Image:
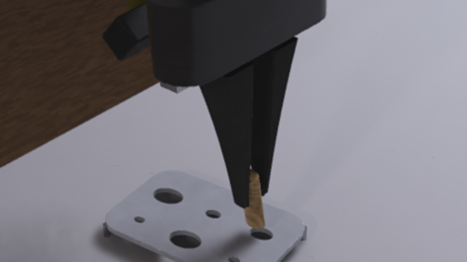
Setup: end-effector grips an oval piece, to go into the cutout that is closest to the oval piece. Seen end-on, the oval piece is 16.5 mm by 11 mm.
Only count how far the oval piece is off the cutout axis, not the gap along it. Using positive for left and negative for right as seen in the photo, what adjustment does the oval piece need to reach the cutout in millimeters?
-4.0 mm
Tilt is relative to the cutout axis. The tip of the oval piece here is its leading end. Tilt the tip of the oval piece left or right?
Left
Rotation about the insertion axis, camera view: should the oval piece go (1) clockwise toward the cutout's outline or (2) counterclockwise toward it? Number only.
2
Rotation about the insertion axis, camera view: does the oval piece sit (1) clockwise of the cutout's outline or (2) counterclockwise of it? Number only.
1
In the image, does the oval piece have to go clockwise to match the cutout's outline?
No.
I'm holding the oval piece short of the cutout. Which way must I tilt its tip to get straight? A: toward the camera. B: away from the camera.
A
